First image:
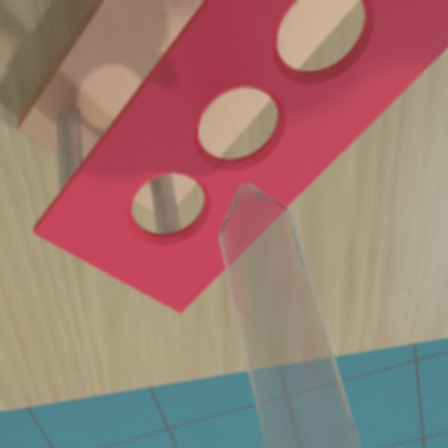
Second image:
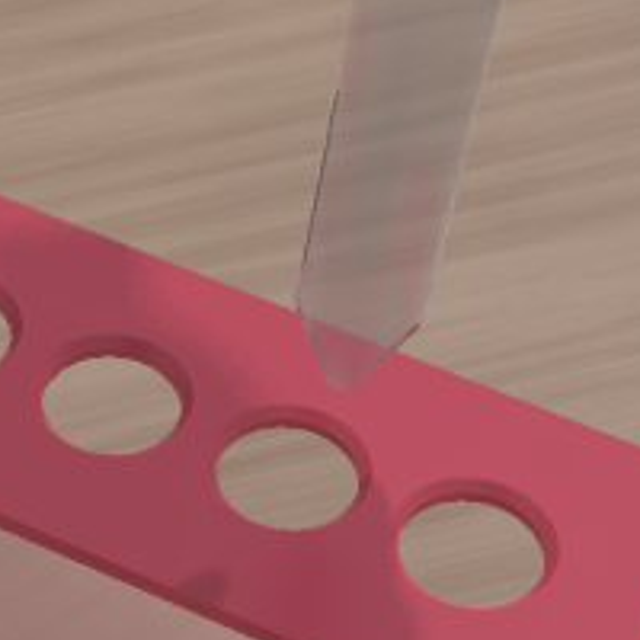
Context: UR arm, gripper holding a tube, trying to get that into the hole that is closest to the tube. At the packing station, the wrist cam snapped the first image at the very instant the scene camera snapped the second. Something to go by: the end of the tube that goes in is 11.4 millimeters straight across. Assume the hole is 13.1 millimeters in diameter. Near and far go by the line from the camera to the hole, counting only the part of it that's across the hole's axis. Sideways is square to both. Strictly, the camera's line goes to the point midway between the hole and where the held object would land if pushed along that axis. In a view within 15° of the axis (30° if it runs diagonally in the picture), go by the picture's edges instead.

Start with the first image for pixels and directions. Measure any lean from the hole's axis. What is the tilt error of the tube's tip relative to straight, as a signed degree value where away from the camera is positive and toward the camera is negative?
-2°
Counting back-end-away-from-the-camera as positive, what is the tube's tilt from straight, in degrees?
2 degrees
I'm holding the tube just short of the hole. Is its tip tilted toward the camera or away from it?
Toward the camera.
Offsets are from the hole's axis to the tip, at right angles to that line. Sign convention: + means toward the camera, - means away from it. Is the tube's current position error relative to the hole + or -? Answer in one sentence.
The error is -.
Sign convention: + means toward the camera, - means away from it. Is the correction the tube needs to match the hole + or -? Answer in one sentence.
The correction is +.
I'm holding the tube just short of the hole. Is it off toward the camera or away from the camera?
It's off away from the camera.
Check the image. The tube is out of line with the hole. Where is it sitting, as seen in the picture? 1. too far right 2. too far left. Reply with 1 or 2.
2
